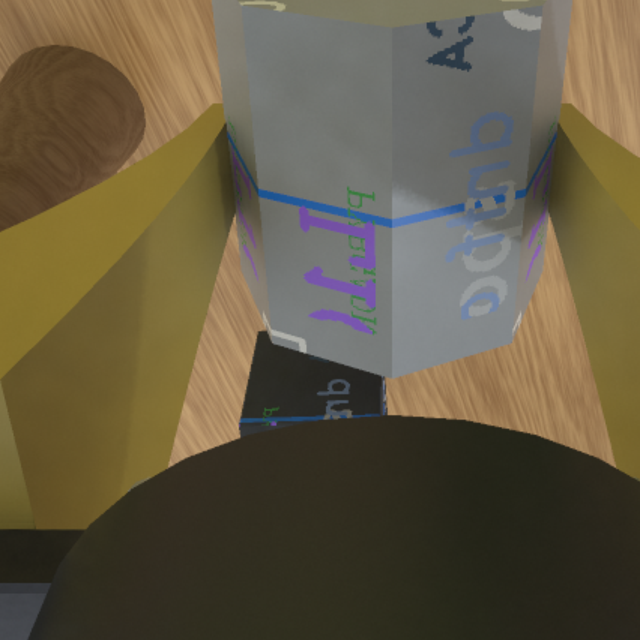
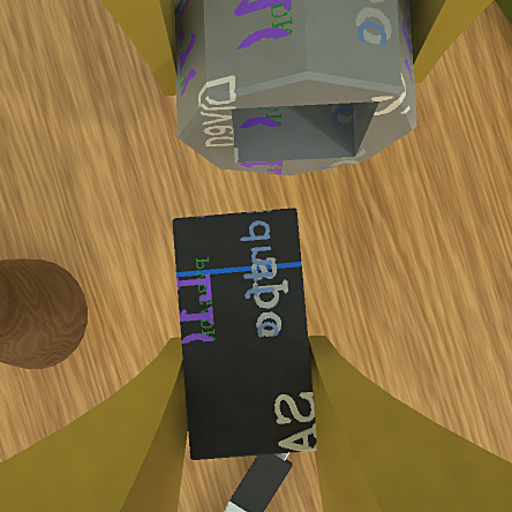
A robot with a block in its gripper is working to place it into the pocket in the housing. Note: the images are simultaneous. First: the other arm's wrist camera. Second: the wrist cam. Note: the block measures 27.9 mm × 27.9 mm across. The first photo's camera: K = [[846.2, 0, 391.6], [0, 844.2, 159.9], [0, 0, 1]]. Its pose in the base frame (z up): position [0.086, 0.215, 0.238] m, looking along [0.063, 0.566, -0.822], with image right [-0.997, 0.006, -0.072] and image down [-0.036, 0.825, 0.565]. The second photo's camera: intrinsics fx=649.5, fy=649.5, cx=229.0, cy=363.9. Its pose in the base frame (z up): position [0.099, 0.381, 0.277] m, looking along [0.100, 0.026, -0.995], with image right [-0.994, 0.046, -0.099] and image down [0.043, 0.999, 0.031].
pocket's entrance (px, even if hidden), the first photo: (395, 276)
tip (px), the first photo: (314, 371)
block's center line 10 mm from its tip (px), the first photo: (318, 406)
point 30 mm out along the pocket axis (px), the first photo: (394, 387)
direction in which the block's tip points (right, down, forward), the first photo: [-0.04, -0.87, -0.50]
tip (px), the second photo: (235, 228)
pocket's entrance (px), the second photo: (299, 135)
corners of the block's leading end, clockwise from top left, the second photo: (174, 218), (294, 207), (287, 237), (185, 246)
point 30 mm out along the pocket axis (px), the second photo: (304, 254)
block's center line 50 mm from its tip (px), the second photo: (252, 433)
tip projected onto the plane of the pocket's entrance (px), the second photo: (231, 135)
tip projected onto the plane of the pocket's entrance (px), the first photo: (309, 282)

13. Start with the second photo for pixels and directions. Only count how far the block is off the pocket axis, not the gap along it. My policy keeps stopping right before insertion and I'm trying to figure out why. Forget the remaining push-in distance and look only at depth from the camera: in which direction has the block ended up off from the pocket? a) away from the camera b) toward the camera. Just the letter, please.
b

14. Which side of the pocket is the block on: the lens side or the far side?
the lens side
